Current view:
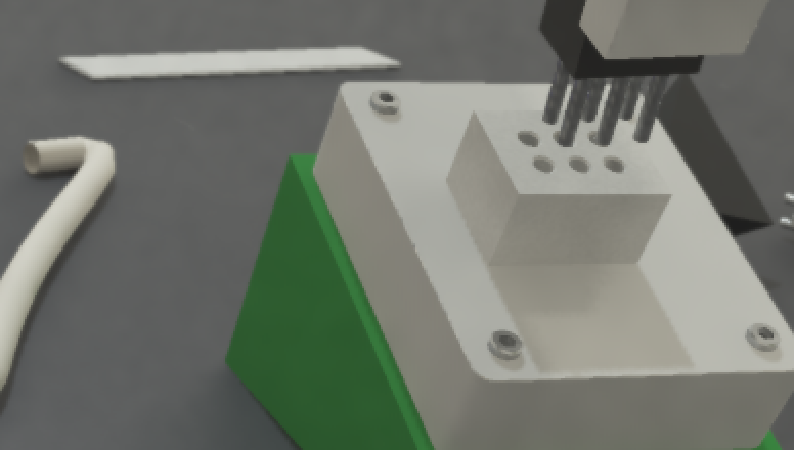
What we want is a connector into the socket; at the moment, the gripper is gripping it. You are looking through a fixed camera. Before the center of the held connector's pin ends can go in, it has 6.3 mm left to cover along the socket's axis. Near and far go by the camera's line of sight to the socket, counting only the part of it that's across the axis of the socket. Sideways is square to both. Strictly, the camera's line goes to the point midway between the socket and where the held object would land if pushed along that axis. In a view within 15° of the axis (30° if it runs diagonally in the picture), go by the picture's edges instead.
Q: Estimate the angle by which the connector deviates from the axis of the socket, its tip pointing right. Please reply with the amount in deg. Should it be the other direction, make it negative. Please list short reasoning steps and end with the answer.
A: Tip at (595, 129)
10 mm back along its center line: (615, 59)
If it were straight, that would be at (625, 63)
The difference has a component of 10.4 px left
At about 8.37 px/mm, that's 10.4 / 8.37 = 1.2 mm
Its tail end leans asin(1.2 / 10) = 7° that way, so its tip points right
Answer: 7

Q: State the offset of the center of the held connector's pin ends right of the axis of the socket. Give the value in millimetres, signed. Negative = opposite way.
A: 1.4

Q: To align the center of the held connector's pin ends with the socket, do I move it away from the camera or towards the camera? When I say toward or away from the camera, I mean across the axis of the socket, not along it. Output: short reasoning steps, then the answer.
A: Tip at (595, 129), socket at (572, 151)
Gap along the axis ≈ 6.3 mm
Pushed straight in, it lands at (577, 168)
Its miss has a component of 14.3 px towards the camera
Scale that way ≈ 4.44 px/mm
Offset = 14.3 / 4.44 = 3.2 mm
Answer: away

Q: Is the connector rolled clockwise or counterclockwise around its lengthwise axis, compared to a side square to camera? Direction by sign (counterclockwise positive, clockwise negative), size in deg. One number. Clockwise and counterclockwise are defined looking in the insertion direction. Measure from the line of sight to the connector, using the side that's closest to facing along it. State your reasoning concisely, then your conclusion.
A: Across its tip, its midline runs from (552, 131) to (637, 127)
Square to the camera, that would run from (549, 117) to (641, 140)
So it's rolled about 31° counterclockwise
Answer: 31
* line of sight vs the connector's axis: 59 degrees
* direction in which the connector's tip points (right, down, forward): [-0.09, 0.73, 0.68]
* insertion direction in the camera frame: [-0.19, 0.67, 0.72]
